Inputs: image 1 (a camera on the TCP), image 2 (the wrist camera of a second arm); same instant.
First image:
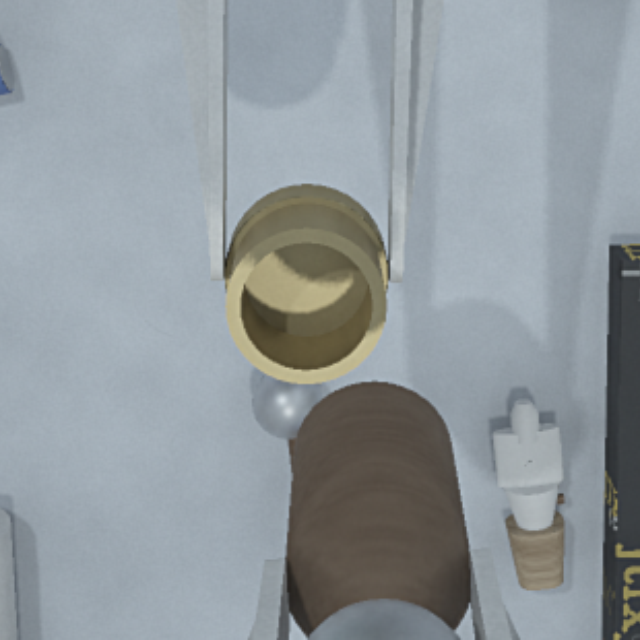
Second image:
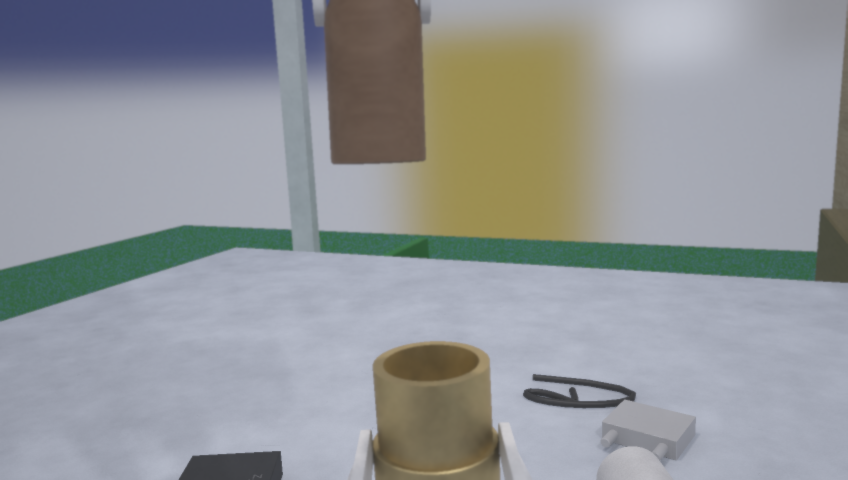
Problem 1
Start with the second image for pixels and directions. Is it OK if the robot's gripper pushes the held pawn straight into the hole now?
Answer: Not yet. Swing the held pawn's rear end 3° towards the camera, pivoting on its leading end. Move the held pawn 10 mm right and 7 mm towards the camera. Then guide it straight in.
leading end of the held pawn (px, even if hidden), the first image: [373, 453]
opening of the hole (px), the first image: [306, 307]
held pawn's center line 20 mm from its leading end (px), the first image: [376, 523]
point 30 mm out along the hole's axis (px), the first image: [305, 363]
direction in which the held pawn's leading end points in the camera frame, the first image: [-0.01, -0.23, 0.97]
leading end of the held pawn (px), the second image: [378, 162]
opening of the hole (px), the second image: [431, 361]
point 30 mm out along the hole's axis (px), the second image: [424, 241]
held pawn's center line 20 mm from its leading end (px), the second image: [375, 77]
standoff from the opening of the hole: 49 mm
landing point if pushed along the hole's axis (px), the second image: [391, 353]
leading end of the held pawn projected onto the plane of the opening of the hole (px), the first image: [361, 345]

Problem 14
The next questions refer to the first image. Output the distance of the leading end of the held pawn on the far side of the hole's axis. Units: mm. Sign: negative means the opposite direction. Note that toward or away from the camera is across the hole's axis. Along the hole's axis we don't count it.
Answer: 8

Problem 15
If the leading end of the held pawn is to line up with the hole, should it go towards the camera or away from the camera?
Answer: towards
